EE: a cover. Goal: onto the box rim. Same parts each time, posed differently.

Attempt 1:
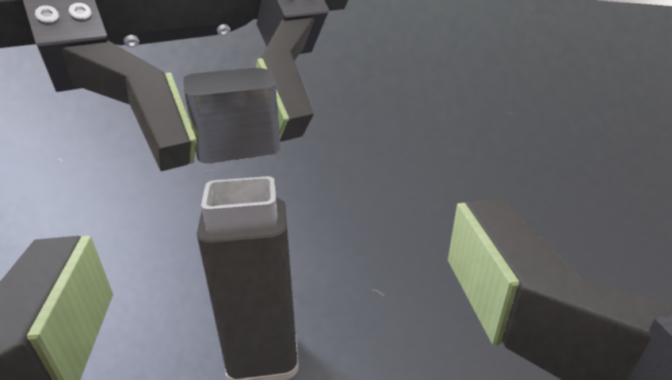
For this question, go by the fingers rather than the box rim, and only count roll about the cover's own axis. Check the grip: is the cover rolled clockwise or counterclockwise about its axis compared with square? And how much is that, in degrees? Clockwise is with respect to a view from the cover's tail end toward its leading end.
Clockwise, 14°

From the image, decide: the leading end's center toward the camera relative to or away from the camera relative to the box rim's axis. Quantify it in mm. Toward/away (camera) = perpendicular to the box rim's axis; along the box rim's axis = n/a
Away, 9 mm
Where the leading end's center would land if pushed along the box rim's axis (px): (242, 176)
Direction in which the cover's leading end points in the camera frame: [0.00, 0.85, 0.53]

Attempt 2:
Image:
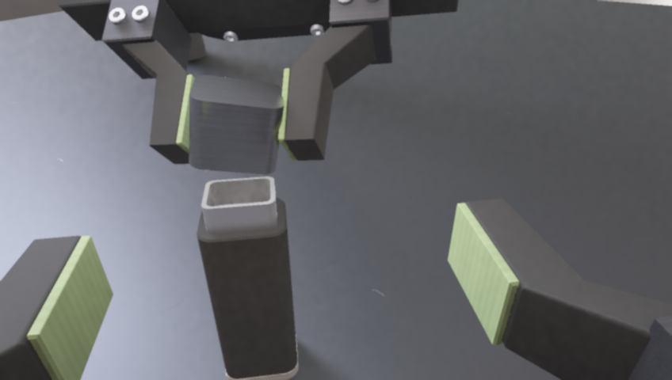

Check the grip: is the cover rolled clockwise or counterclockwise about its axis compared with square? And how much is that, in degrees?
Counterclockwise, 16°

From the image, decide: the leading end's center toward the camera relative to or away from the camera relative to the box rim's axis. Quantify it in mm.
Away, 5 mm
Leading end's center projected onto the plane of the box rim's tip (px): (238, 184)
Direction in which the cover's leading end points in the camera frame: [-0.18, 0.84, 0.52]

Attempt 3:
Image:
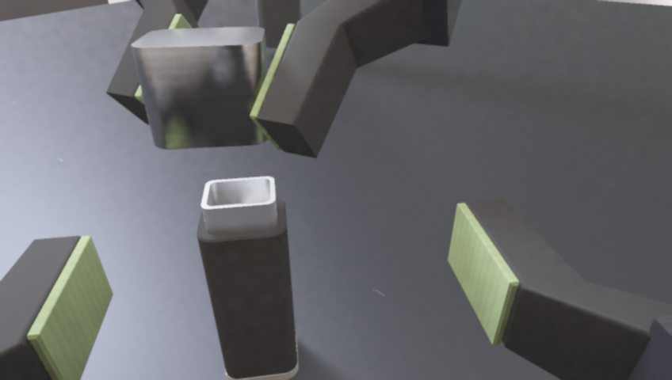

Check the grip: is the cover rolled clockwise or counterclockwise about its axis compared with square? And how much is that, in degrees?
Counterclockwise, 29°

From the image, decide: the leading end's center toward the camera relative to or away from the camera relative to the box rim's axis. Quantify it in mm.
Toward, 22 mm
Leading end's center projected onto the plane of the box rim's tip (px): (233, 235)
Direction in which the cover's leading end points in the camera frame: [0.01, 0.87, 0.49]

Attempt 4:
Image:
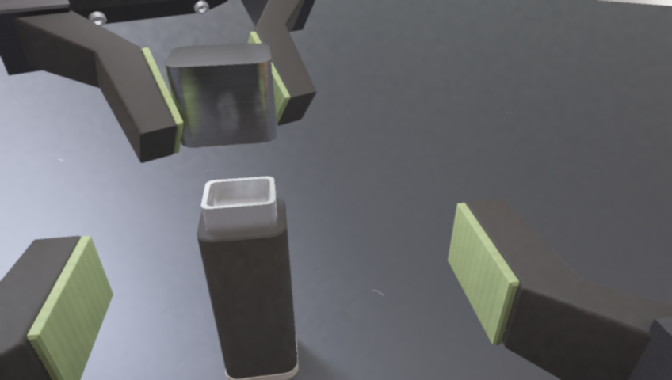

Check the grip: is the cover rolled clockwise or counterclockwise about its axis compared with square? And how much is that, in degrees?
Clockwise, 27°

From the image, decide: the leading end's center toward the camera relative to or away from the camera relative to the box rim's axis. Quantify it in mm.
Toward, 3 mm
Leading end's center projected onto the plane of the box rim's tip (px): (240, 197)
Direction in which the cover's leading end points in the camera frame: [0.00, 0.85, 0.53]

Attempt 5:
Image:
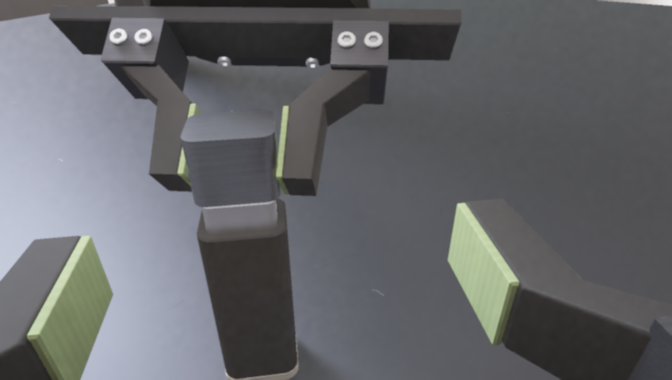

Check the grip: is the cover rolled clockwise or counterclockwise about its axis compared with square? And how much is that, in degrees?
Counterclockwise, 12°

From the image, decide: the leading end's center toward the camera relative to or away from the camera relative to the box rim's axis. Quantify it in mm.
0 mm
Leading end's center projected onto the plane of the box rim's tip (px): (239, 192)
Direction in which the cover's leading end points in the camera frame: [0.01, 0.85, 0.53]
